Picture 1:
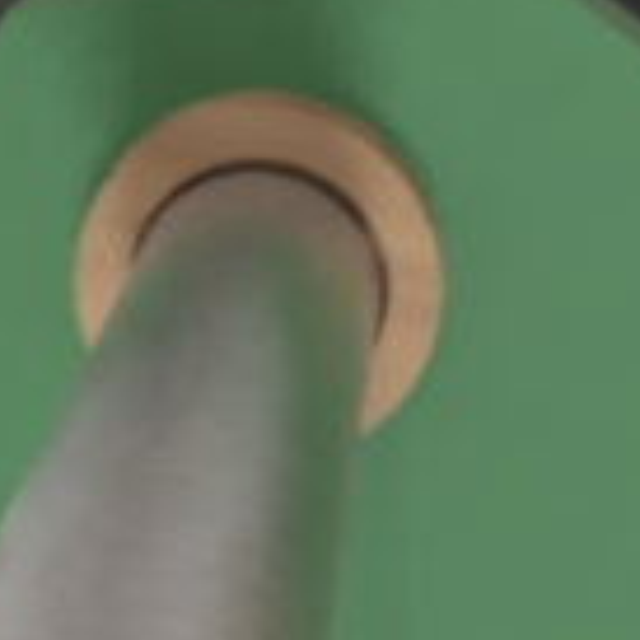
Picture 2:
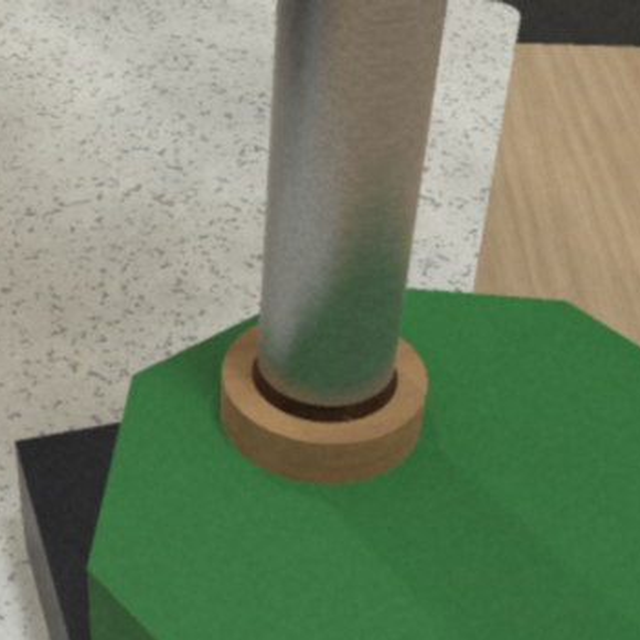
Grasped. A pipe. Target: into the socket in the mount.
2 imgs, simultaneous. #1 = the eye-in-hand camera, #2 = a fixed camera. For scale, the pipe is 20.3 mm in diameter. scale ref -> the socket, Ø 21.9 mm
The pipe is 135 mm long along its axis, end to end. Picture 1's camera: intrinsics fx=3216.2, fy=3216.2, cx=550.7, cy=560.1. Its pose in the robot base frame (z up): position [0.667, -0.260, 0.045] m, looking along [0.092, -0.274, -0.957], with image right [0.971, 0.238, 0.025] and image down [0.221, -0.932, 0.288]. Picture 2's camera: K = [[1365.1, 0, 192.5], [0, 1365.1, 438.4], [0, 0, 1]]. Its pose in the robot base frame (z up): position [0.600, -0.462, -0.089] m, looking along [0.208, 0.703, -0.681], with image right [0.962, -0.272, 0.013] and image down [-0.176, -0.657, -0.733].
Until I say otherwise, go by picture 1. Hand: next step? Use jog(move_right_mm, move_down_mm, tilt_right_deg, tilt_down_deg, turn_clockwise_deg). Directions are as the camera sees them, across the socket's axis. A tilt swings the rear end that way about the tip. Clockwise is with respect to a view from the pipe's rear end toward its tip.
jog(0.0, 0.0, 0, 0, 0)
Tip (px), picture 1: [256, 294]
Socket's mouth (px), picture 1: [258, 288]
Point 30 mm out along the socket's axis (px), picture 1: [233, 371]
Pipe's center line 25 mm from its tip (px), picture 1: [234, 364]
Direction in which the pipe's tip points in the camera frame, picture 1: [-0.02, -0.29, 0.96]
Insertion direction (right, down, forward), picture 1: [-0.02, -0.29, 0.96]
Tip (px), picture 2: [325, 360]
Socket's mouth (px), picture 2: [324, 374]
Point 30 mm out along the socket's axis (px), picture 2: [342, 202]
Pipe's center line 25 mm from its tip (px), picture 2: [340, 217]
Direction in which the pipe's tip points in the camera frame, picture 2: [-0.01, 0.73, 0.68]
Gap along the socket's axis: 3 mm
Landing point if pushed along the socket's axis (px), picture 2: [324, 374]
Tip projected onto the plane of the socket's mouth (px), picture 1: [258, 288]
